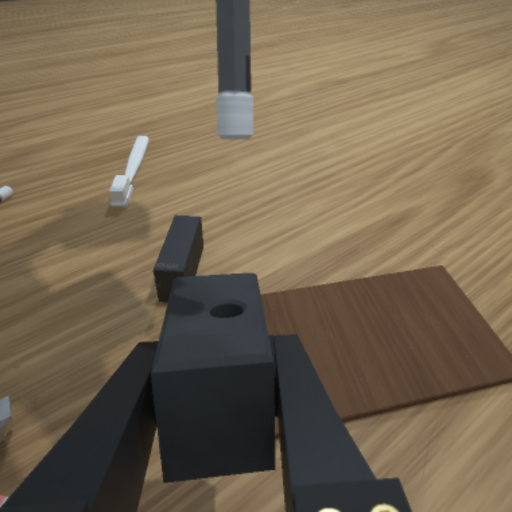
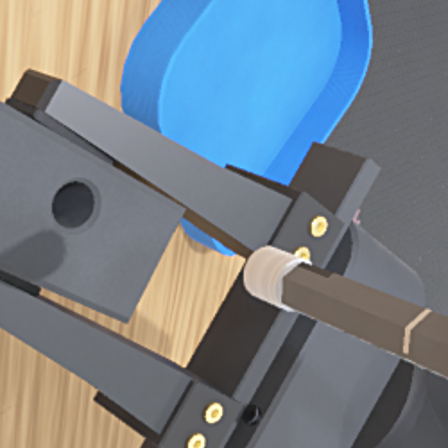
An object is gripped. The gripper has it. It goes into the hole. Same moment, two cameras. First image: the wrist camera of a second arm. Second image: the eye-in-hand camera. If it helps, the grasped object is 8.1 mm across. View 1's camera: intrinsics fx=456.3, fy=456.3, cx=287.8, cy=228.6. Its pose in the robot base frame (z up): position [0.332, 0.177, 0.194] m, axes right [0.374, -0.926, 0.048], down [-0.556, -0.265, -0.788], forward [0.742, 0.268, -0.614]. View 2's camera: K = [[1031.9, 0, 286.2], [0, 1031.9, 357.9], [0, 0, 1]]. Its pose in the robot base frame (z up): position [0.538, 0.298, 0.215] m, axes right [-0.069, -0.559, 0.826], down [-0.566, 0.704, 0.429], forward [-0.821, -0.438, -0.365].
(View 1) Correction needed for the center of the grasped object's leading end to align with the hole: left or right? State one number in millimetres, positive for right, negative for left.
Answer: -4
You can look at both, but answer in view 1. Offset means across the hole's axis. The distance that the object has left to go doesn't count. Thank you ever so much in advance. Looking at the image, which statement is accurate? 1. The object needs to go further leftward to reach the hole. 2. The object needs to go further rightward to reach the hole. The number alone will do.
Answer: 1
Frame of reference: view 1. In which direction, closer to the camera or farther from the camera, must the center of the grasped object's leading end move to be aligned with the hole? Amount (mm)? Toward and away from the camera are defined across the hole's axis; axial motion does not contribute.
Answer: farther, 5 mm
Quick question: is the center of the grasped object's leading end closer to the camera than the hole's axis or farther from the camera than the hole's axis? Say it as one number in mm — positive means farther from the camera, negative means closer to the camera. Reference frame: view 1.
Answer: -5
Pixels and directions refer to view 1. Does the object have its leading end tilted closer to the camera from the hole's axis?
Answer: yes
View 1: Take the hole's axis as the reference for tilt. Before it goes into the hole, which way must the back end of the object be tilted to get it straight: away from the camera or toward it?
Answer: The back end must be tilted 5° toward the camera.
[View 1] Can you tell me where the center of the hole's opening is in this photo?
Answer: [226, 308]
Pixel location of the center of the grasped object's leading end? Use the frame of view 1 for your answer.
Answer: [235, 139]
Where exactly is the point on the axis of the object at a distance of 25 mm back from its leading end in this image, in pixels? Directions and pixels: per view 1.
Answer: [233, 18]
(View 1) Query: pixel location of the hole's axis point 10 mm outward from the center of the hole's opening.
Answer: [224, 272]
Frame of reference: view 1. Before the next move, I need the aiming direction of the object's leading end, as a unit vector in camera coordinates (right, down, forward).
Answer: [0.00, 0.98, 0.21]
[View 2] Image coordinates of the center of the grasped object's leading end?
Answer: [260, 270]
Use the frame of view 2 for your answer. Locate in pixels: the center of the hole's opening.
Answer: [76, 206]
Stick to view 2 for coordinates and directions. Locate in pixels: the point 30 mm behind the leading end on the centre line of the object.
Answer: [392, 325]
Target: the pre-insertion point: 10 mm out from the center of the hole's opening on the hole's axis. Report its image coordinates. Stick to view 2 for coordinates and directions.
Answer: [105, 221]
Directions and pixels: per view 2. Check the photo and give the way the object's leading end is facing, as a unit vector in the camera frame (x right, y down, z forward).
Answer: [-0.61, -0.31, 0.73]
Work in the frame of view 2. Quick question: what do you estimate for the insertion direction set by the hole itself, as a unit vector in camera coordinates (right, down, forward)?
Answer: [-0.65, -0.35, 0.67]
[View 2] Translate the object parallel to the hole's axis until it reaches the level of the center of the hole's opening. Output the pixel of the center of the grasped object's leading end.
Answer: [108, 198]
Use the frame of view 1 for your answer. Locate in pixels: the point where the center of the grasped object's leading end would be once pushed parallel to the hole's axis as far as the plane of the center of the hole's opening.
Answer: [242, 317]
